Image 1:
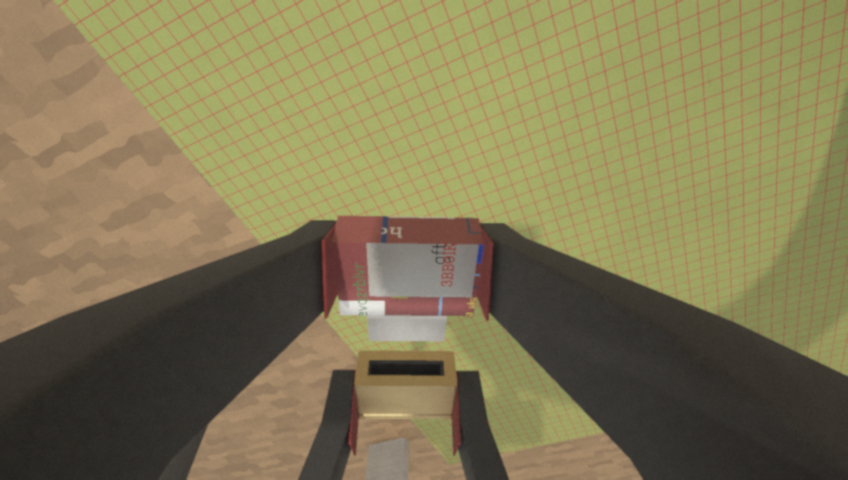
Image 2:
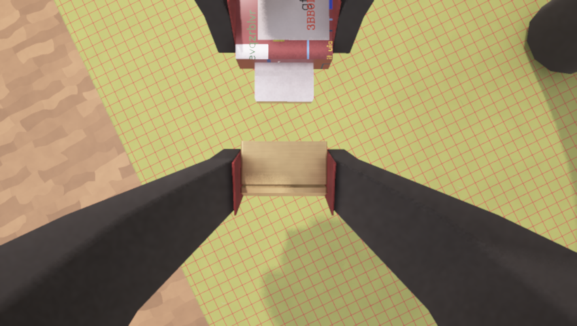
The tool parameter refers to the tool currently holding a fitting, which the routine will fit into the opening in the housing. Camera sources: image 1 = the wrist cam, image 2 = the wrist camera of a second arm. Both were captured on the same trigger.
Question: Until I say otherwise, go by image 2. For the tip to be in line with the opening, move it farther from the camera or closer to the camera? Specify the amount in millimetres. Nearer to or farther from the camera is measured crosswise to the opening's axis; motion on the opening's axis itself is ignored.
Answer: 0 mm

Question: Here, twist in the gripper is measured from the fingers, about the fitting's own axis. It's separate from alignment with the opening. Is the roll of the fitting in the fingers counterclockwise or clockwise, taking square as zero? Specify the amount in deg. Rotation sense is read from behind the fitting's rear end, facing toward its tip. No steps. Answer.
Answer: 0°
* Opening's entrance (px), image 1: x=406, y=367
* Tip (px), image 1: x=406, y=336
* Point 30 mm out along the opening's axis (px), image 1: x=407, y=314
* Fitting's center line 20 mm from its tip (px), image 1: x=407, y=296
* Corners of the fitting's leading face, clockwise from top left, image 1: x=371, y=331, x=441, y=331, x=442, y=341, x=370, y=340
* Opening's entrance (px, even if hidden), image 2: x=284, y=142
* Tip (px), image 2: x=284, y=102
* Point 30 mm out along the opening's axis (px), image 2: x=284, y=78
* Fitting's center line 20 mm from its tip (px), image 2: x=284, y=59
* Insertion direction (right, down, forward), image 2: [0.00, 1.00, -0.02]
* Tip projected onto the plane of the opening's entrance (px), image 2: x=284, y=142
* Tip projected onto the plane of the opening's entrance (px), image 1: x=406, y=368
